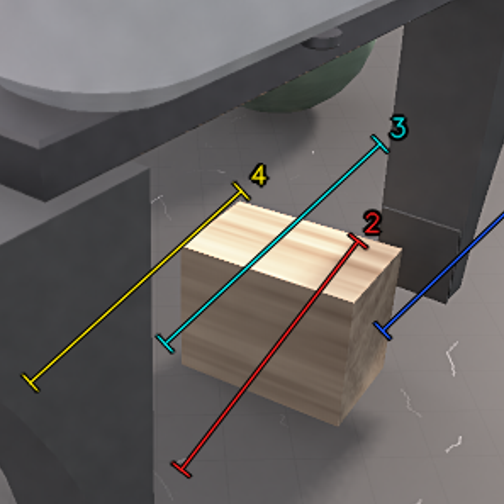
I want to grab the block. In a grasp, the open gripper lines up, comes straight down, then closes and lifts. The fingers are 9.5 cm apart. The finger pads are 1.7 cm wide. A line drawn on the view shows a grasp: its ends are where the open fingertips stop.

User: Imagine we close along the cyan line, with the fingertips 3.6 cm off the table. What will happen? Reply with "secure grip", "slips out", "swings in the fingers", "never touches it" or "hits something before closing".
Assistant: never touches it
